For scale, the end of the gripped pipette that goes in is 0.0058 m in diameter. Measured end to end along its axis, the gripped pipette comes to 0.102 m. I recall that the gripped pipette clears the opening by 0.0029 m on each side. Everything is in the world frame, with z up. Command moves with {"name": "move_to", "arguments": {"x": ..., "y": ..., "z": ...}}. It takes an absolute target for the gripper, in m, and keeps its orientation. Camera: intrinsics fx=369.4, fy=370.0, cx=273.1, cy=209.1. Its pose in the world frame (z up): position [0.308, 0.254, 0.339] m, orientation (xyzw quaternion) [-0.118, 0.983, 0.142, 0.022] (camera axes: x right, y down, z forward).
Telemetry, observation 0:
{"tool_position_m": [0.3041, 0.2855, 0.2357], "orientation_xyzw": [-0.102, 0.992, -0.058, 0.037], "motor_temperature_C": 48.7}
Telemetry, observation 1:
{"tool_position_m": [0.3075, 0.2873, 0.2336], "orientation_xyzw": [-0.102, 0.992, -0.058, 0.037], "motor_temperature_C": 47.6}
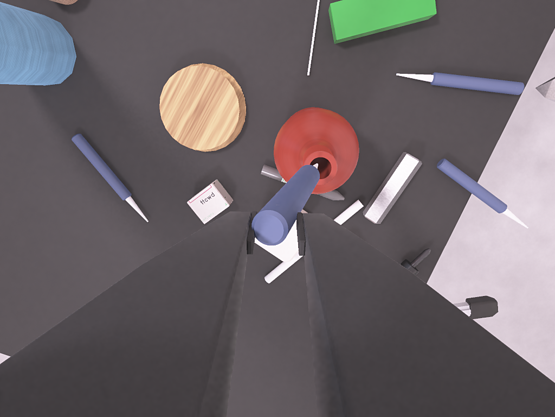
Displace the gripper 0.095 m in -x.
{"name": "move_to", "arguments": {"x": 0.2125, "y": 0.2873, "z": 0.2336}}
